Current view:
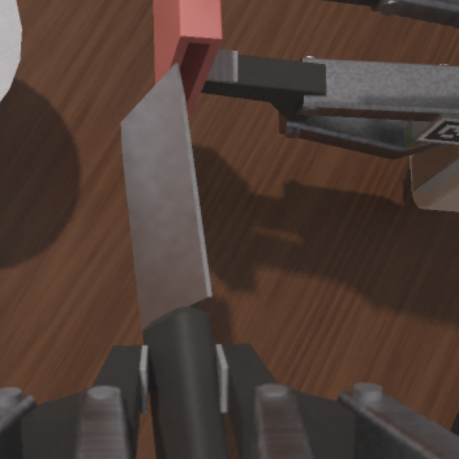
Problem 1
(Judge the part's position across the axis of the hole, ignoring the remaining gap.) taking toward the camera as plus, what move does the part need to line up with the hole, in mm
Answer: -3.6 mm
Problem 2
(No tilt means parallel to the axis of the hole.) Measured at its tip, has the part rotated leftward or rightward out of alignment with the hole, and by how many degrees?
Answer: Leftward, 5°
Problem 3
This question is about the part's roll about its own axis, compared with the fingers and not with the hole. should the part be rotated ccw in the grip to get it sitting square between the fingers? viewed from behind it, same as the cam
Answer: yes
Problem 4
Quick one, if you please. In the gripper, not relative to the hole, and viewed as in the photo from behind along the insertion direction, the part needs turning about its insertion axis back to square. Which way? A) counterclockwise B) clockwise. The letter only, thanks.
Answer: A
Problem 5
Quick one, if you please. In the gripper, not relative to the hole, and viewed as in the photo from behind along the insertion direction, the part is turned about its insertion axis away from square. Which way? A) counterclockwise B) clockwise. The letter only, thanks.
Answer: B
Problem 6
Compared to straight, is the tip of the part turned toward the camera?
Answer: No
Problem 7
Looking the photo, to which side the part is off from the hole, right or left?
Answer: Left
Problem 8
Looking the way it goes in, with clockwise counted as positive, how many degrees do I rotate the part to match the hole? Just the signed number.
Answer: -21
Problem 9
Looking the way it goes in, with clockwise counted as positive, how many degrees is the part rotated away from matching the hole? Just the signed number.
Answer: +21
